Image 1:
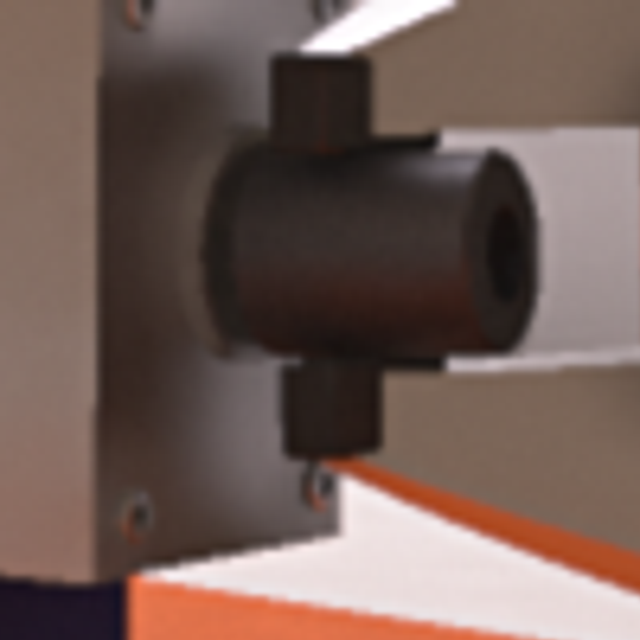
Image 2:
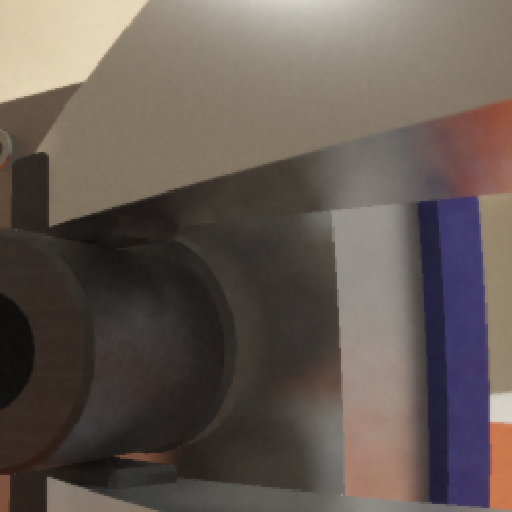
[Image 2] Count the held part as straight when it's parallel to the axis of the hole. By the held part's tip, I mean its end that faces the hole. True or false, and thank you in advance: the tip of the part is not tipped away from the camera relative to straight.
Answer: False

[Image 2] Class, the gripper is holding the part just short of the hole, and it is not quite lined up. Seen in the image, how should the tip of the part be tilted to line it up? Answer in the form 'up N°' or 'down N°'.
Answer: up 3.6°

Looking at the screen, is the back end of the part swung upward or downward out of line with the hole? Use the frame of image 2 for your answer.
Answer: upward

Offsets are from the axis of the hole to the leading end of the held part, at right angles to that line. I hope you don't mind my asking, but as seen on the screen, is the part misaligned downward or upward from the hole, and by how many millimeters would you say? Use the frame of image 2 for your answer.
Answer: Downward, 0.8 mm

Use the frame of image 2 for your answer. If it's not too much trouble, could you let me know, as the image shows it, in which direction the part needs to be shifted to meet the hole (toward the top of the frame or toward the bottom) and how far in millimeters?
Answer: Toward the top of the frame, 0.8 mm
